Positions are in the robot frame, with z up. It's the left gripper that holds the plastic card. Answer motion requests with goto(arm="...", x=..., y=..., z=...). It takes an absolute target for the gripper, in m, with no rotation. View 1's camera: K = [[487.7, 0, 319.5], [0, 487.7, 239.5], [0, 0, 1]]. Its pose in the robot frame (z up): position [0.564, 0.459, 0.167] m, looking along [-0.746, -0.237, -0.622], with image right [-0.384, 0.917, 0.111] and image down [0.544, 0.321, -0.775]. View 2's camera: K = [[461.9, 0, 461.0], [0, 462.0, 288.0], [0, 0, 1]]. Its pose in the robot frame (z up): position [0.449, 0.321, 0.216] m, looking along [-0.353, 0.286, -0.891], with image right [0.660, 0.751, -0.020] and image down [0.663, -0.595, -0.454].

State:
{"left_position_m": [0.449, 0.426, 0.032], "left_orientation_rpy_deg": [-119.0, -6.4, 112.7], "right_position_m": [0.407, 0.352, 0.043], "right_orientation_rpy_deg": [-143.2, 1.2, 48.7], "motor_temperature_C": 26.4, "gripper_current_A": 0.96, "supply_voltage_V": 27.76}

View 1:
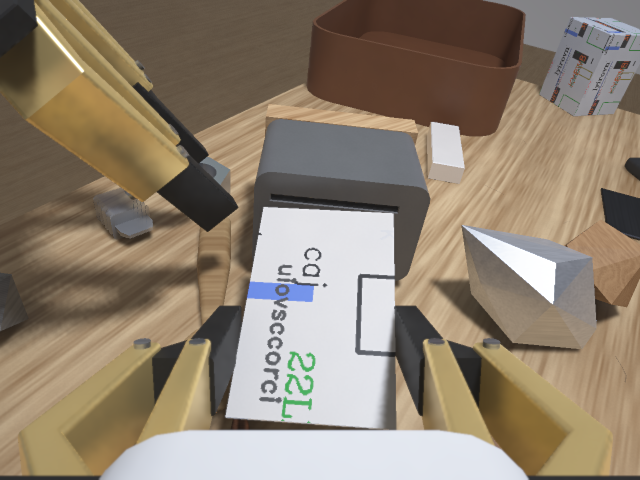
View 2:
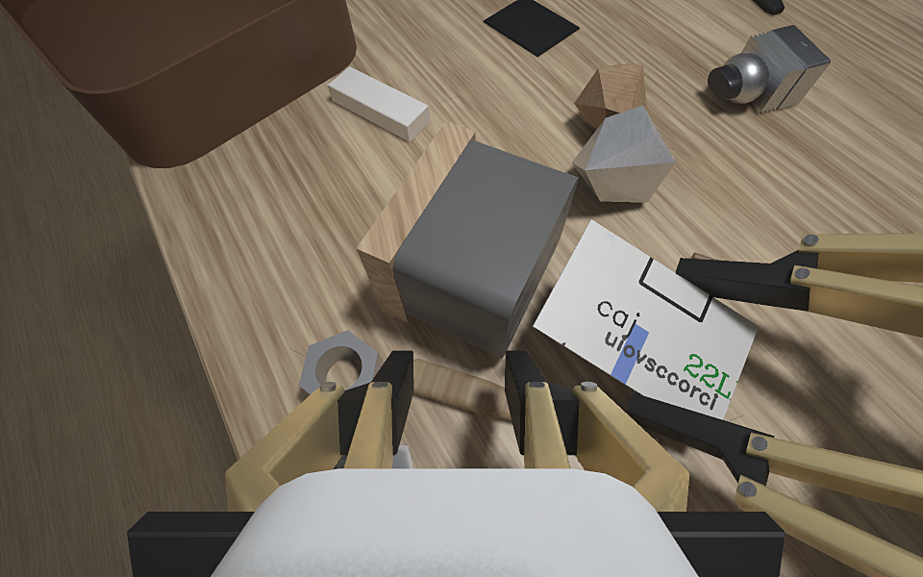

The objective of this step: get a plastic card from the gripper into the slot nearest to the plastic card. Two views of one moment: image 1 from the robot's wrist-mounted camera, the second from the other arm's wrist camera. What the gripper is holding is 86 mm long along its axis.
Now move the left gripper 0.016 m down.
goto(arm="left", x=0.449, y=0.426, z=0.016)
